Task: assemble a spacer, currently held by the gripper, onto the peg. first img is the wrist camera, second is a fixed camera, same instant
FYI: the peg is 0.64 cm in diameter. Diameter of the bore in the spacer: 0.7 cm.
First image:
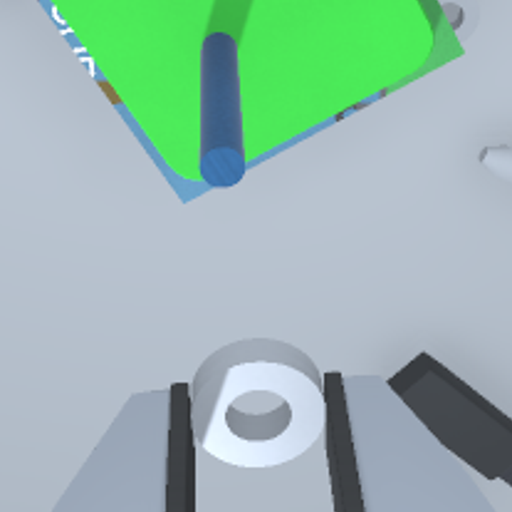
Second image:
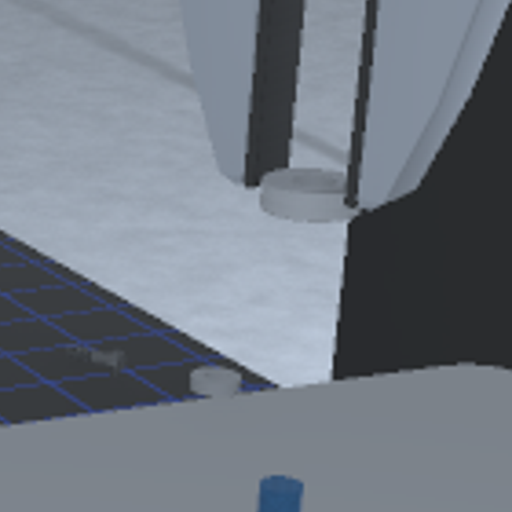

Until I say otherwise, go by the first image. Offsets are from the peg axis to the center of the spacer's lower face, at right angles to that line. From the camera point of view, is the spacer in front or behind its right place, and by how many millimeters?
Behind, 5.4 mm

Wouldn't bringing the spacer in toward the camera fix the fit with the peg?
Yes

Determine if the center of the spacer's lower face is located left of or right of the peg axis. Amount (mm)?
Right, 2.9 mm

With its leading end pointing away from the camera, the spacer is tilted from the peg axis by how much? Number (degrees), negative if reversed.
0
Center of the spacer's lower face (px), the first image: [256, 389]
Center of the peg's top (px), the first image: [222, 167]
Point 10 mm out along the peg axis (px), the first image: [223, 204]
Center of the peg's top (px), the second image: [281, 484]
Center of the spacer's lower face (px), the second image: [309, 209]
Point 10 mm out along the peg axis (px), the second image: [288, 422]
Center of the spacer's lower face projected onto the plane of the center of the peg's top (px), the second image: [282, 468]
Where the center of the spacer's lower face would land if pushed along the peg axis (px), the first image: [244, 200]

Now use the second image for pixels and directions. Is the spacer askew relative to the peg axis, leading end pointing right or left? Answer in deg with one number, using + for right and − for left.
0

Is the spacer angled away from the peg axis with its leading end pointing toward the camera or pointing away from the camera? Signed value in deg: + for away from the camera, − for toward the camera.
0
